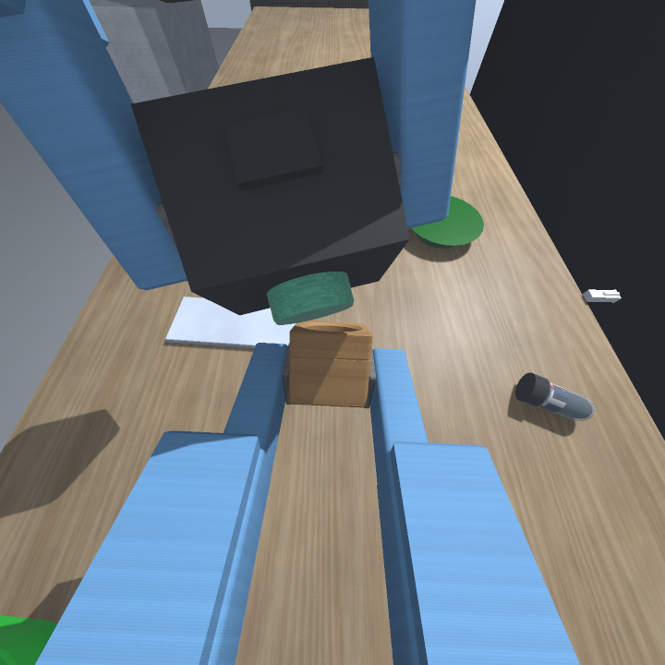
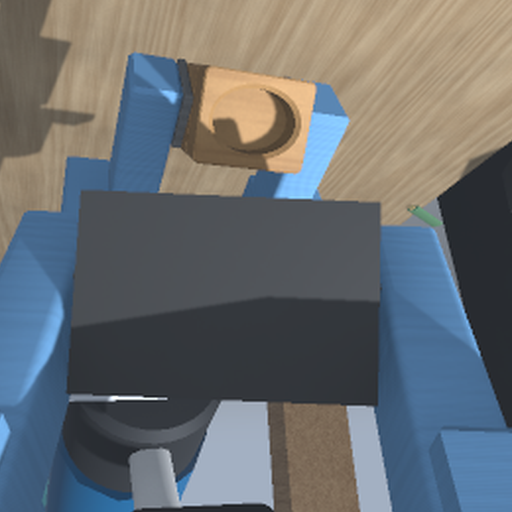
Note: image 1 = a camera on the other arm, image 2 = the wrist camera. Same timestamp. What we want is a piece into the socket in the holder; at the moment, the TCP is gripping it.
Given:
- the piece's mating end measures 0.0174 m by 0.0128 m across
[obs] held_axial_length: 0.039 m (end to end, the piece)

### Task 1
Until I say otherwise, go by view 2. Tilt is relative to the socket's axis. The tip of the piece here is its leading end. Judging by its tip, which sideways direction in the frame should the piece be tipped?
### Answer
Left
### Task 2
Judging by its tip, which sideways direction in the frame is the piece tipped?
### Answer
Right
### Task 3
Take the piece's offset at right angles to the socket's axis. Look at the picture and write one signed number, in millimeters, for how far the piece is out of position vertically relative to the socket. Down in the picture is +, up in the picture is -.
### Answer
+30.5 mm
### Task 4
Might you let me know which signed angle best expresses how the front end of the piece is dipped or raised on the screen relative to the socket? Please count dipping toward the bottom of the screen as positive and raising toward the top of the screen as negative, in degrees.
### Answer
+18.8°
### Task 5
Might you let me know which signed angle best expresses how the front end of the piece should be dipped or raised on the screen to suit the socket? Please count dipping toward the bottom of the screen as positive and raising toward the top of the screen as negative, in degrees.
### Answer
-18.8°
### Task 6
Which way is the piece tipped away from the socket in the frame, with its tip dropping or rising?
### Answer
dropping
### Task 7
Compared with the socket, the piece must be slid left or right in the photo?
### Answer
Right
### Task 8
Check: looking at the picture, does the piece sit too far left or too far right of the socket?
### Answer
Too far left
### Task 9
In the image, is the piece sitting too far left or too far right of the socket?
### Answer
Left
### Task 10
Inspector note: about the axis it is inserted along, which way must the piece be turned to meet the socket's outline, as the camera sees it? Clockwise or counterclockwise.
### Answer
clockwise
